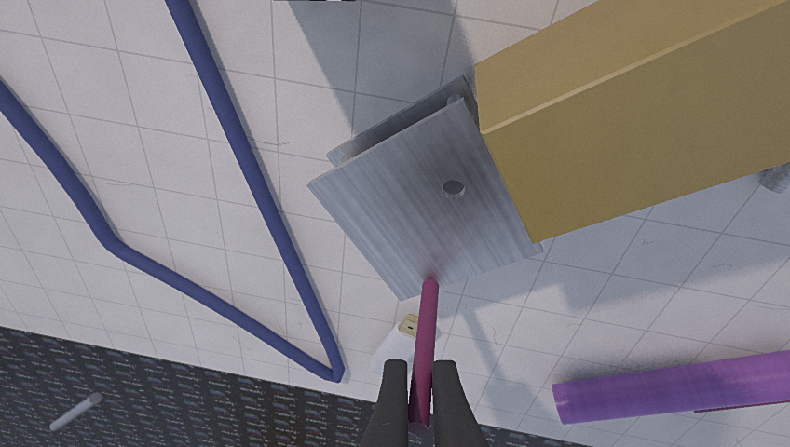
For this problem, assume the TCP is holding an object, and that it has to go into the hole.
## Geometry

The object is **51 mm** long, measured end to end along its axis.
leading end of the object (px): (430, 285)
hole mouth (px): (453, 189)
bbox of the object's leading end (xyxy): [422, 279, 439, 291]
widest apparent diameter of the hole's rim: 23 px
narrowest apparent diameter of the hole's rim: 19 px
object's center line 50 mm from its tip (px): (417, 425)
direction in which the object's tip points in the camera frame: [0.14, -0.58, 0.81]
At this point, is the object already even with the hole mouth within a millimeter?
yes
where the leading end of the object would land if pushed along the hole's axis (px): (430, 285)
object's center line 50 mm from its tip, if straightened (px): (417, 425)
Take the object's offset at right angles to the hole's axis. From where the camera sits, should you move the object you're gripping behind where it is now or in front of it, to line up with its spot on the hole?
In front
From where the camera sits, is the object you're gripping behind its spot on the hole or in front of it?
Behind
